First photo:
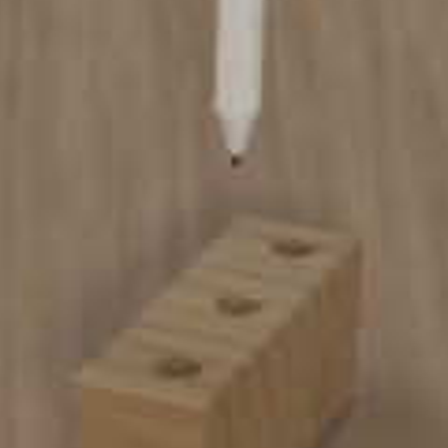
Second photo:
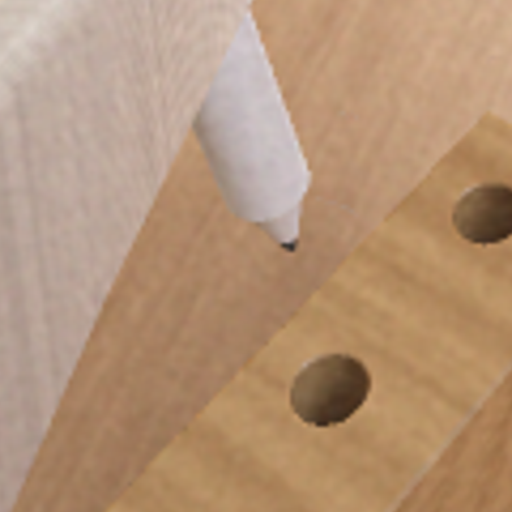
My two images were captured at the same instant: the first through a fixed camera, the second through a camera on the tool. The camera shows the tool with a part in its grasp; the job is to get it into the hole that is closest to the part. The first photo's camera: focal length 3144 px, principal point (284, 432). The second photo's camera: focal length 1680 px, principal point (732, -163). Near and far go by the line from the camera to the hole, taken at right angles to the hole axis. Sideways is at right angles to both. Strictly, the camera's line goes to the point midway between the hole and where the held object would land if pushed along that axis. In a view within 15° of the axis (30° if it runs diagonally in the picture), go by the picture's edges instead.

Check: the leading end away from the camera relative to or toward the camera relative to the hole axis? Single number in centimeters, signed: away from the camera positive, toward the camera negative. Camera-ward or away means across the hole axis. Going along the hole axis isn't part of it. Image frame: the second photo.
-0.1
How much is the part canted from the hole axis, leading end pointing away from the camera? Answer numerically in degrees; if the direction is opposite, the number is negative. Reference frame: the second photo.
+1
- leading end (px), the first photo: (235, 167)
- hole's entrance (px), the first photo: (239, 304)
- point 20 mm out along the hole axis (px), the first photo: (241, 222)
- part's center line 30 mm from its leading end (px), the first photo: (240, 35)
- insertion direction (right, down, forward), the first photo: [-0.03, 0.88, 0.47]
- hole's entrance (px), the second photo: (328, 388)
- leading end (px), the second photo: (291, 248)
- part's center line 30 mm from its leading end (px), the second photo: (230, 94)
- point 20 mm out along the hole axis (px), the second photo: (301, 304)
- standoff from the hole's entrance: 3.3 cm
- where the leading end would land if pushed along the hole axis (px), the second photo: (338, 392)
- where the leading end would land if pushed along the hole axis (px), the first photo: (232, 303)
